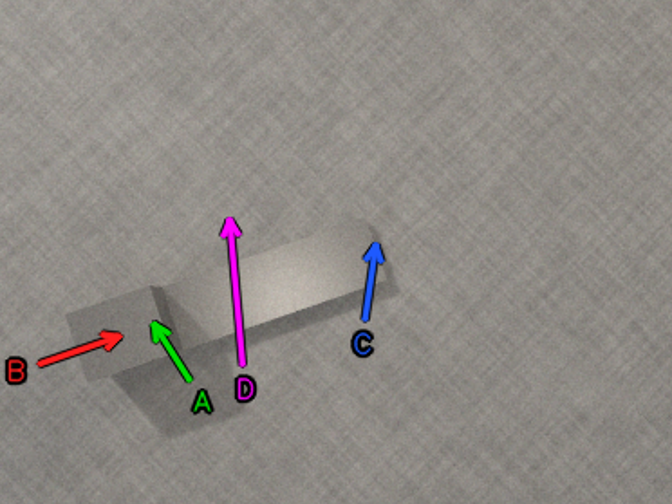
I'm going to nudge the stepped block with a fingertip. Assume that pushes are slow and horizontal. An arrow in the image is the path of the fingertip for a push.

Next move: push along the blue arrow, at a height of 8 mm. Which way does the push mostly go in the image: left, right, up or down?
up

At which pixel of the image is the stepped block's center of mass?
(185, 313)

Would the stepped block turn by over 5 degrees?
Yes
